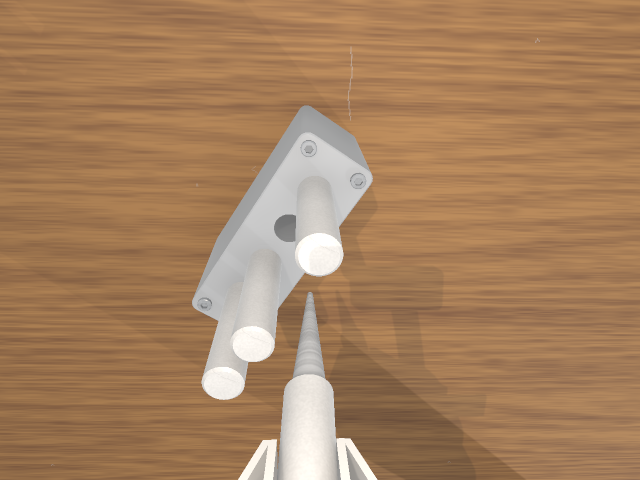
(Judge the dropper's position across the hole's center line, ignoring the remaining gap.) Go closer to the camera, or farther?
Closer.

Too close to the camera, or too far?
Too far.

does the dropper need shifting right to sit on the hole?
no
